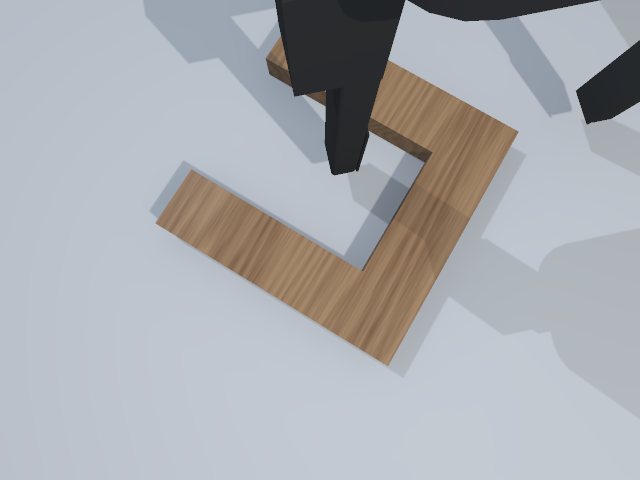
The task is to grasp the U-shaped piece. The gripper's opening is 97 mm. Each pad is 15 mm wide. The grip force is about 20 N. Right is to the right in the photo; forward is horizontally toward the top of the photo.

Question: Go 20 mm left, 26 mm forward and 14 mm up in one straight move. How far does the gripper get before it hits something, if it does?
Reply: All the way
